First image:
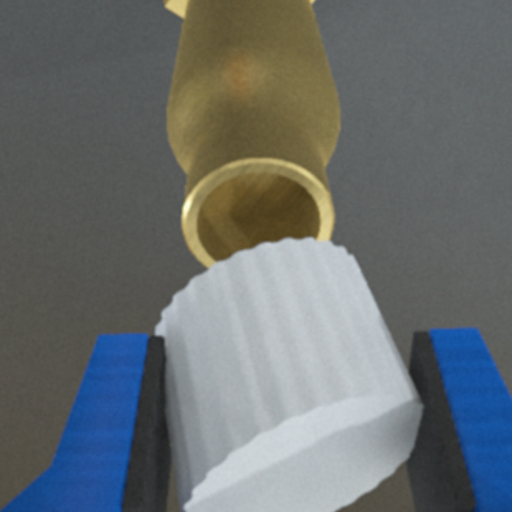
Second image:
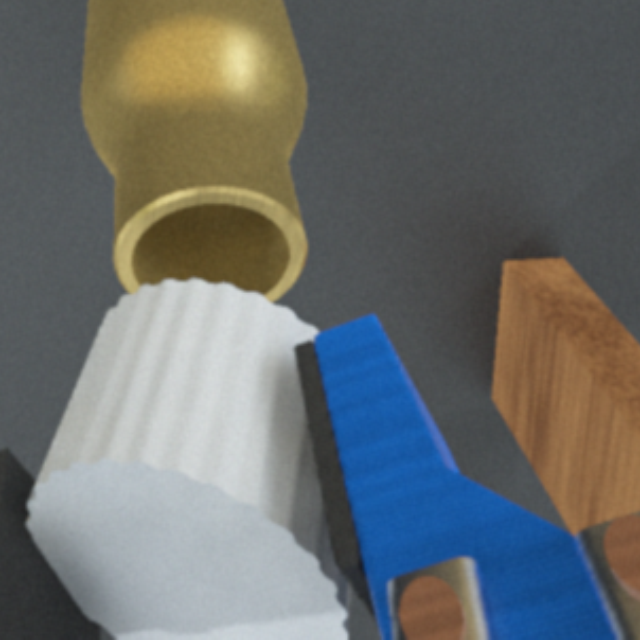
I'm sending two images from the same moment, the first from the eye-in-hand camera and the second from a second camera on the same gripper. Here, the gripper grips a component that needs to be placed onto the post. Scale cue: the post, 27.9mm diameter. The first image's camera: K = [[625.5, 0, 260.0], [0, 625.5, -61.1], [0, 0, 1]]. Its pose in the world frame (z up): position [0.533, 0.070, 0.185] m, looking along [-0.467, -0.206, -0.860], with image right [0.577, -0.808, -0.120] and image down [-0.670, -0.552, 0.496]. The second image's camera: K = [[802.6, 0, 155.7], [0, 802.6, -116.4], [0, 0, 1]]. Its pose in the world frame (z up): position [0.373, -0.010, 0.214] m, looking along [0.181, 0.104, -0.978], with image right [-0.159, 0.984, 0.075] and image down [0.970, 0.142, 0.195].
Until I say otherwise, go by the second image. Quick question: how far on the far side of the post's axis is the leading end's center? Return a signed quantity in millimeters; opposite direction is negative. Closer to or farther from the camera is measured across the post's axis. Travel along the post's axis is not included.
-0.4
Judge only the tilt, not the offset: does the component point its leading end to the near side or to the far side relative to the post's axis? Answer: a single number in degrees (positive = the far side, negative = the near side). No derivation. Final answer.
6
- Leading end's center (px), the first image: (261,310)
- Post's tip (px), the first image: (258,224)
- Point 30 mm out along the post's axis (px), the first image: (266,385)
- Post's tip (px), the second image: (210,260)
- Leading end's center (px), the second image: (224,382)
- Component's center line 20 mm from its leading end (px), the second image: (181,563)
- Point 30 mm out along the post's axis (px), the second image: (235,495)
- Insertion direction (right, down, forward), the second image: [-0.03, -0.45, 0.89]
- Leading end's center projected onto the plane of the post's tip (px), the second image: (211,258)
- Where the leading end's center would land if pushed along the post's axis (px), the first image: (257,226)
